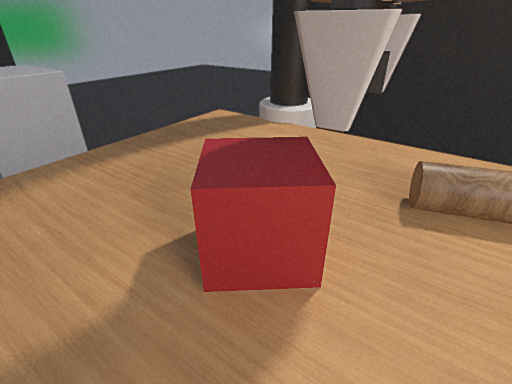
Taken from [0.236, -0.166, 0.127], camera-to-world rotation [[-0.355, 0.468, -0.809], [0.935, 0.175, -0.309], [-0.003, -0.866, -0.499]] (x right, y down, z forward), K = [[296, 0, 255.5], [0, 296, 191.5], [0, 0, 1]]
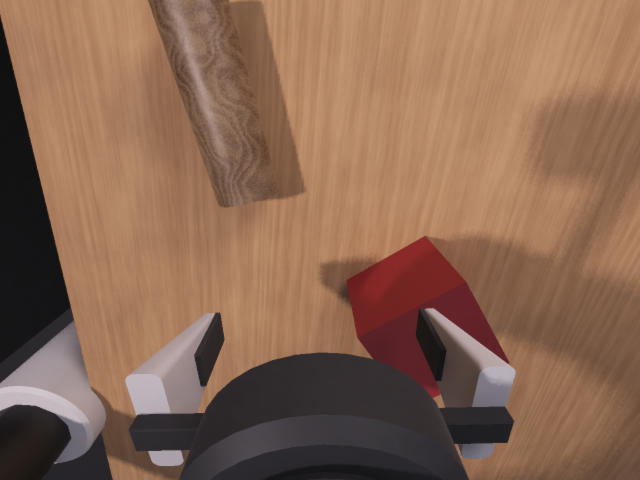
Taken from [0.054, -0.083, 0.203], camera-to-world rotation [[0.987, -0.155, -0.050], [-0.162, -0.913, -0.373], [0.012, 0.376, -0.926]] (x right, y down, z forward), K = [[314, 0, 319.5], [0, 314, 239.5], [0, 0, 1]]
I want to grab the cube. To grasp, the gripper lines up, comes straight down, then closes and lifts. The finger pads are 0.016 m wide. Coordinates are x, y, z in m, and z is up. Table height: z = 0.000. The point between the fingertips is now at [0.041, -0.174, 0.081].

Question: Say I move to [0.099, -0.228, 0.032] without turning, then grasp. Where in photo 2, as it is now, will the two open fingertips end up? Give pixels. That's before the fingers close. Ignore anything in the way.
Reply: [350, 334] and [485, 331]

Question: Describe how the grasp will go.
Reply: It's held firmly, and lifts cleanly.
